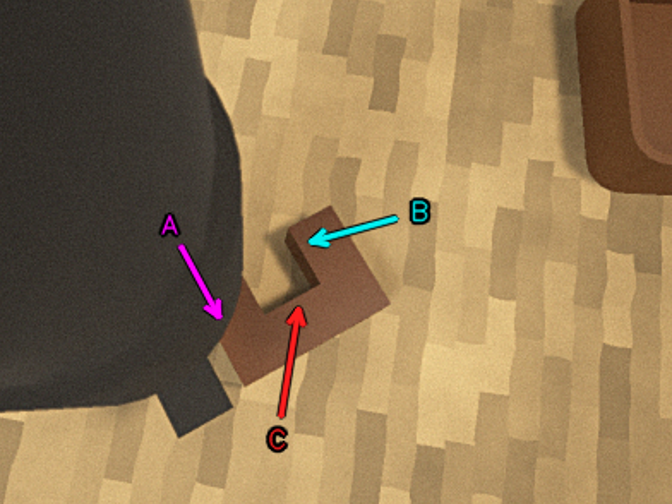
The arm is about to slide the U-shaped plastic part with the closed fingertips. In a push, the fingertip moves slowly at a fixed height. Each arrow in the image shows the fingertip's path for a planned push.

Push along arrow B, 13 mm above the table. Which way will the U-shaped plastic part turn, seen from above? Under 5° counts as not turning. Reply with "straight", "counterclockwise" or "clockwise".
counterclockwise
